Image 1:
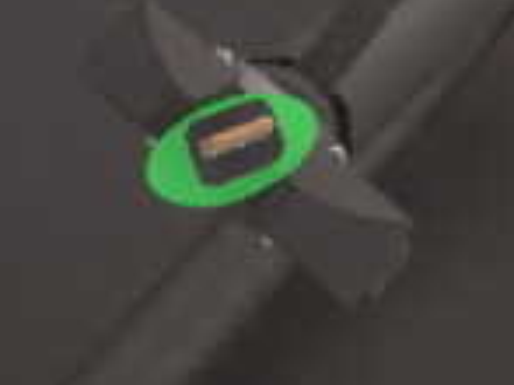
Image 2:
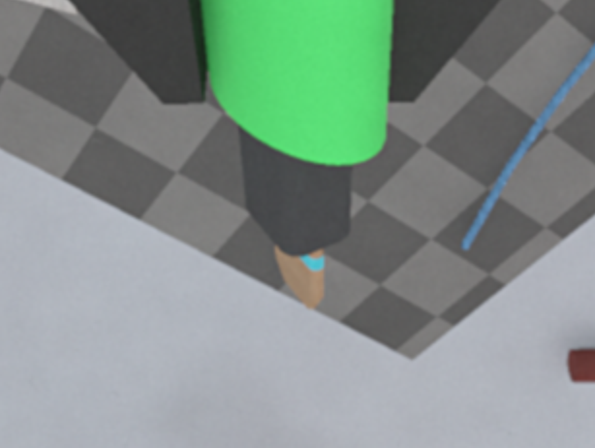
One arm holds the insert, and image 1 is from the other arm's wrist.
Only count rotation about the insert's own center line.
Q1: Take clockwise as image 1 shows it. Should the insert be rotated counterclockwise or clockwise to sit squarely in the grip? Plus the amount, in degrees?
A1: Counterclockwise, 29°

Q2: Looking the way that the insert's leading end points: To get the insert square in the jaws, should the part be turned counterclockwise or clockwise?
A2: Clockwise

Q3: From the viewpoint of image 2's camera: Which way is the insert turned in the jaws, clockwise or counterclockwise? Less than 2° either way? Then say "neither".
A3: Counterclockwise

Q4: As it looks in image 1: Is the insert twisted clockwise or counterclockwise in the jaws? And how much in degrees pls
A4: Clockwise, 29°
